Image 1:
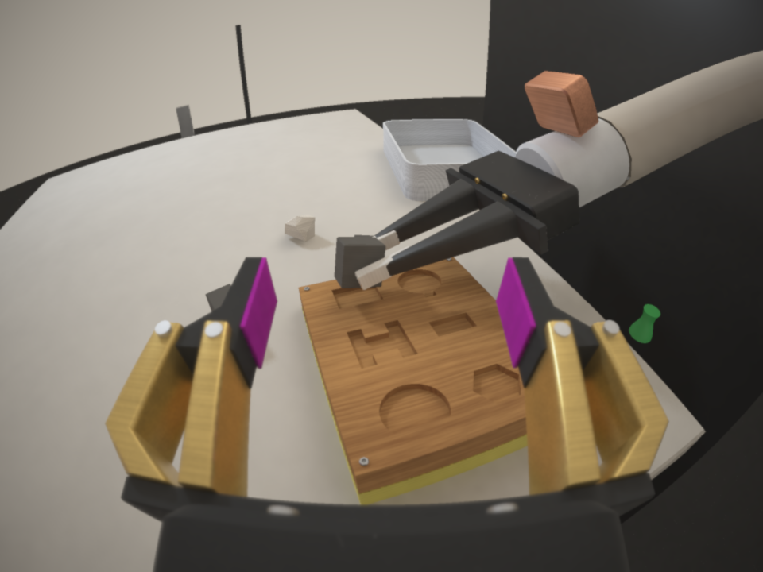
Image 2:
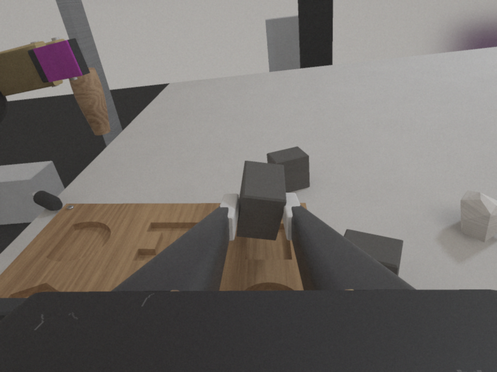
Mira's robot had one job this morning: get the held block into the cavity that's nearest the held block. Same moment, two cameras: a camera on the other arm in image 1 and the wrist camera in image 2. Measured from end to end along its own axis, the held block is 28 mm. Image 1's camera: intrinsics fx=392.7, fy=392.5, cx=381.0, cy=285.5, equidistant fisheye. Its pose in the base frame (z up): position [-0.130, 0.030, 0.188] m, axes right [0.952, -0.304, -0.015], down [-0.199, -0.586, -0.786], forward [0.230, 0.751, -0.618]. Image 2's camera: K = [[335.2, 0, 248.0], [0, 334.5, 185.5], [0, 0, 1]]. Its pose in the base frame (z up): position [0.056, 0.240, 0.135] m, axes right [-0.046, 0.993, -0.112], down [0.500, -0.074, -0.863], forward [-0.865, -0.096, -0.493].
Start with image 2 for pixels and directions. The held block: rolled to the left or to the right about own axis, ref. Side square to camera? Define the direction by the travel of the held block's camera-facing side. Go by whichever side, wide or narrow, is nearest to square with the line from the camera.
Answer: Right
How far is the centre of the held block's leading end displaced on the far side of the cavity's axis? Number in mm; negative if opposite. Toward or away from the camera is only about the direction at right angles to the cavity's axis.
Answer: 0
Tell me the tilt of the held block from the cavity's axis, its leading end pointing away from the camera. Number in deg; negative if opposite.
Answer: 12
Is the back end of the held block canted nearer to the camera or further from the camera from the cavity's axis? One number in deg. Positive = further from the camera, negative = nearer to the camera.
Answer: -12
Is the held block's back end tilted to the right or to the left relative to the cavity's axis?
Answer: Right
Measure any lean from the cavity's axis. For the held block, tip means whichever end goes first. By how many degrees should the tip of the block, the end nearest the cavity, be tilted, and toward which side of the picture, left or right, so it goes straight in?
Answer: 9° to the right
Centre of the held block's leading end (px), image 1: (357, 282)
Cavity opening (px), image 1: (356, 294)
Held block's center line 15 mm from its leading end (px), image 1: (359, 260)
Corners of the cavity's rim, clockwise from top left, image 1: (331, 290), (373, 281), (383, 298), (339, 308)
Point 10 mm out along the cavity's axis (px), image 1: (355, 282)
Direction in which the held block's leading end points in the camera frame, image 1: [-0.10, 0.93, 0.36]
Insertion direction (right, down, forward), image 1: [0.04, 0.83, 0.55]
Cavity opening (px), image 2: (268, 240)
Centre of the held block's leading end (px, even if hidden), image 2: (256, 219)
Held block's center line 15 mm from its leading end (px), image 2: (260, 199)
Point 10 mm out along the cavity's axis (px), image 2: (268, 225)
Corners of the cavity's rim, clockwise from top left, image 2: (247, 223), (288, 223), (292, 259), (245, 259)
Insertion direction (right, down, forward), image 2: [0.03, 0.87, 0.50]
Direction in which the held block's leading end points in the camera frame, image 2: [-0.13, 0.74, 0.66]
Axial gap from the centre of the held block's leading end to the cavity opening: 13 mm
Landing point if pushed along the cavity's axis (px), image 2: (256, 239)
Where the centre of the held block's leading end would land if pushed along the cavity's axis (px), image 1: (358, 299)
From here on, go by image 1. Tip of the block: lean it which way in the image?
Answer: Right
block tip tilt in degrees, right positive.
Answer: -9
